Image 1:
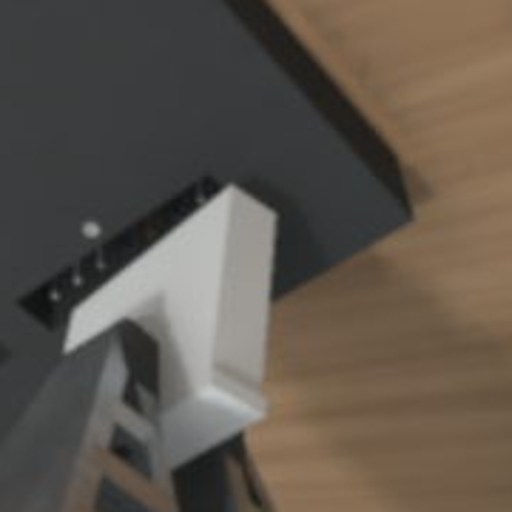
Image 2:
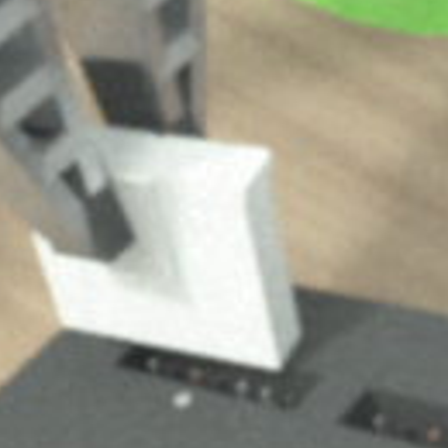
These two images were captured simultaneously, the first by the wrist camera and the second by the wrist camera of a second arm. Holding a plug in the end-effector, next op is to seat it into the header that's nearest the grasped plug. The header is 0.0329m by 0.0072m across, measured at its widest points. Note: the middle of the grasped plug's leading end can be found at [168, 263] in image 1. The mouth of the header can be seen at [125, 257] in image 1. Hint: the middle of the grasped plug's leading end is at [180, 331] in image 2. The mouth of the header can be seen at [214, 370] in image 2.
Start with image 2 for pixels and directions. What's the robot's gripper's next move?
Tilt the plug's back end 7 degrees left and 8 degrees to the far side, pivoting on its leading end. Twist it 12 degrees clockwise, as seen from its back end. Shift the plug 2 mm right and 6 mm to the near side. Then slide it straight in.
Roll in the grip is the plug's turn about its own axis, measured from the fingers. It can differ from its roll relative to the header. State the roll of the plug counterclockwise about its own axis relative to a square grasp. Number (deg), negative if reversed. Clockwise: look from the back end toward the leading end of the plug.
12
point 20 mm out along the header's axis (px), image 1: [122, 370]
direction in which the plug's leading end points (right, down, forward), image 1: [0.13, -0.76, 0.63]
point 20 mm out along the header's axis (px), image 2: [159, 245]
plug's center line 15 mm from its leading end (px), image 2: [155, 241]
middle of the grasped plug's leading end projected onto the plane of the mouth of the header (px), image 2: [191, 355]
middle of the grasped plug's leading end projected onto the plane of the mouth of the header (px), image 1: [167, 242]
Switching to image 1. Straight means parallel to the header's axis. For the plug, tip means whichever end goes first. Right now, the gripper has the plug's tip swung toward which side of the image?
Right
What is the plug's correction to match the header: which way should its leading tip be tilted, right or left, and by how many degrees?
Left, 7 degrees
